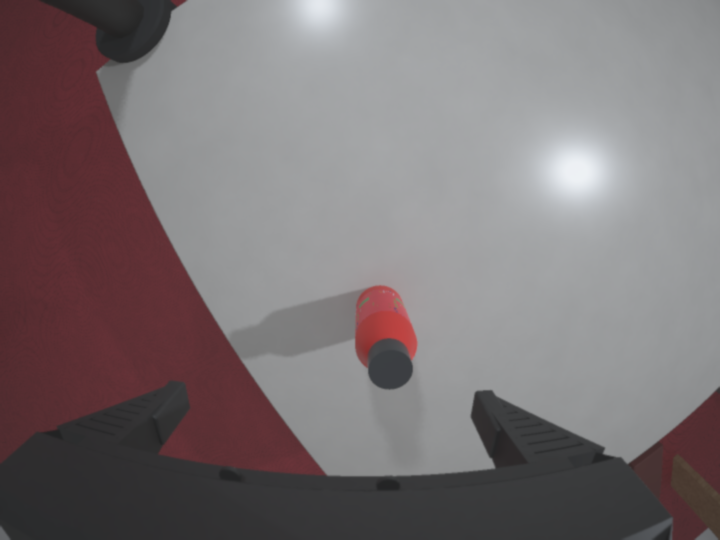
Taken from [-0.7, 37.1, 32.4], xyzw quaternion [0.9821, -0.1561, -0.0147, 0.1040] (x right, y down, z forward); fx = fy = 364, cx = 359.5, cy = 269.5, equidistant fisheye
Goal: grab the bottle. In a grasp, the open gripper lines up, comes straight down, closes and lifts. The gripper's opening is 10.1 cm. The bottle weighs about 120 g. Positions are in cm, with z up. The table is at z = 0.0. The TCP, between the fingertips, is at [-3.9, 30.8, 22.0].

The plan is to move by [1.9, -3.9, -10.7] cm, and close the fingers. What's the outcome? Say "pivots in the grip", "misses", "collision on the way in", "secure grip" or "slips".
secure grip

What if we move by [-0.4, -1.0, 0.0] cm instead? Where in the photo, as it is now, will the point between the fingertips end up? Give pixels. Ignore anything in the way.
[325, 431]

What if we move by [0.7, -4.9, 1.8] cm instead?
[388, 527]

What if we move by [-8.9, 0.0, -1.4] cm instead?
[148, 424]

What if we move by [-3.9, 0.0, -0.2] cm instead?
[230, 424]

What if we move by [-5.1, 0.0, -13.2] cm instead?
[273, 318]

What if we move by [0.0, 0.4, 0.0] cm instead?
[321, 396]

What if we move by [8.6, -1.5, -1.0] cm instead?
[553, 353]
